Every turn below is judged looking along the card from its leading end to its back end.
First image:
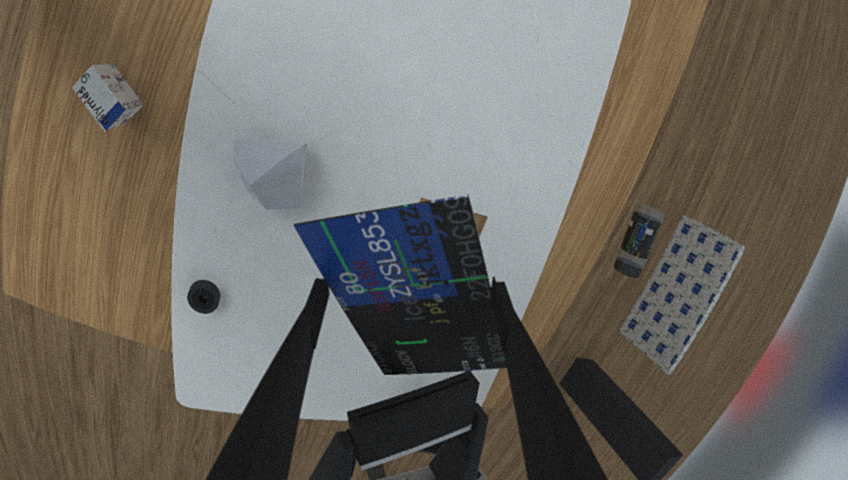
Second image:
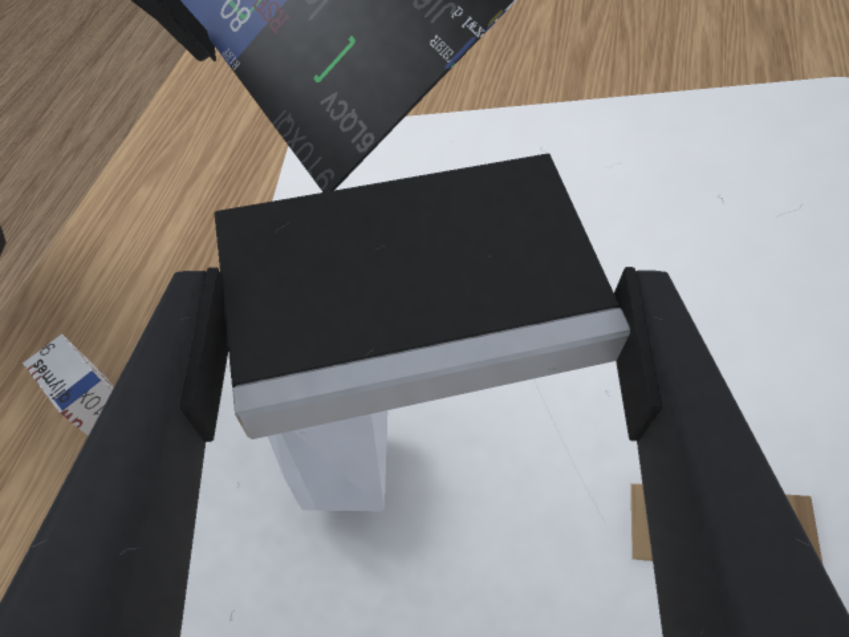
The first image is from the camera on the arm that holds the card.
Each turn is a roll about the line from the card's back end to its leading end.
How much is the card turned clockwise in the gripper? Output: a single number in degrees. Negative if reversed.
-7
